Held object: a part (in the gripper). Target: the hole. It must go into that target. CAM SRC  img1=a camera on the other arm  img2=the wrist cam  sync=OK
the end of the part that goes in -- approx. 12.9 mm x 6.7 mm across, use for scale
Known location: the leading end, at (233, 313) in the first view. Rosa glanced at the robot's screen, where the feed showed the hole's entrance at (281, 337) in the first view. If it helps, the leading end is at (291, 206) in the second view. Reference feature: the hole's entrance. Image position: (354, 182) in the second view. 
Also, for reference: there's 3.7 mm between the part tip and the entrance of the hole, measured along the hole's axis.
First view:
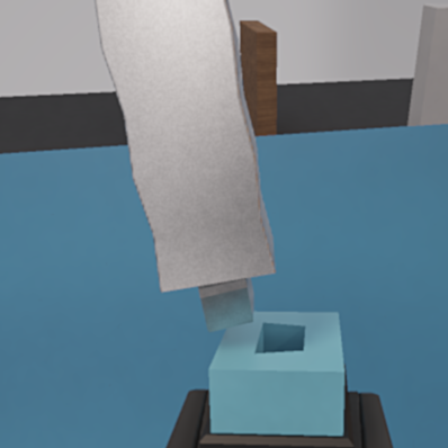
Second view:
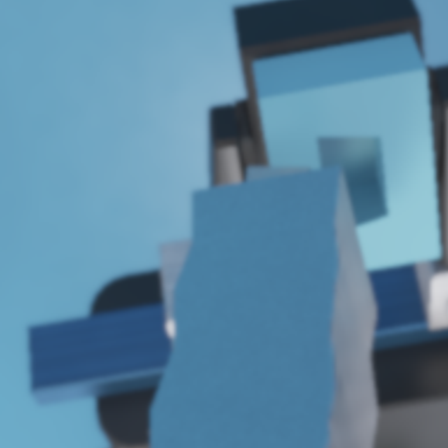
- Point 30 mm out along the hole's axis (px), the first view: (280, 140)
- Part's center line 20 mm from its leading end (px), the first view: (207, 187)
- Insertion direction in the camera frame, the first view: [0.00, 0.97, 0.25]
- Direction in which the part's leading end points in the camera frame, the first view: [0.16, 0.94, 0.31]
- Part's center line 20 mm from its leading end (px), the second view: (281, 325)
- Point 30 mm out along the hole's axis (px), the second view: (396, 340)
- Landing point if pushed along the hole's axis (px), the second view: (288, 189)
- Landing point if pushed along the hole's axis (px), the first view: (233, 335)

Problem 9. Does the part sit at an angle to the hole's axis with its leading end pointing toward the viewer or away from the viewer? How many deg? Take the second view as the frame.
3 degrees toward

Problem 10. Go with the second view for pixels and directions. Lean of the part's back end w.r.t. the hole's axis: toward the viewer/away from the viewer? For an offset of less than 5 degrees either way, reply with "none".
none

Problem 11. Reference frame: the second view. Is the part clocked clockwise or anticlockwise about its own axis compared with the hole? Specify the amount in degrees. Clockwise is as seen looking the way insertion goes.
5 degrees anticlockwise

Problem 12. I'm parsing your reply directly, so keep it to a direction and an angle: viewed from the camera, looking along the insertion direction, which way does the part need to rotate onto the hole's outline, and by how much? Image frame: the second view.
clockwise 5°

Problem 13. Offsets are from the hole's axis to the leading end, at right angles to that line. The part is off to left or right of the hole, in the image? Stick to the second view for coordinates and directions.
Left

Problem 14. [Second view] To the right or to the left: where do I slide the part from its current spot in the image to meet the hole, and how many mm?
To the right, 7.6 mm

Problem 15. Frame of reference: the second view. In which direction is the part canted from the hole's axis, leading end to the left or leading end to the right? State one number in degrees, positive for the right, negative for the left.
+9

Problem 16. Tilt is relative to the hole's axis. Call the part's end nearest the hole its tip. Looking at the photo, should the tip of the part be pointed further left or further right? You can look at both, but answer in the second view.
It should be pointed further left.

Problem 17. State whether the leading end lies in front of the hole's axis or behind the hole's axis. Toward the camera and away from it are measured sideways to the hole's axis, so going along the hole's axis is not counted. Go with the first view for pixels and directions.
Behind

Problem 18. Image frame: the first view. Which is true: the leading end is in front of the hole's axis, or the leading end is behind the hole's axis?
Behind

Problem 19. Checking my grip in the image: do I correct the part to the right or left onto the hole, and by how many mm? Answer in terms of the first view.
Right, 7.5 mm
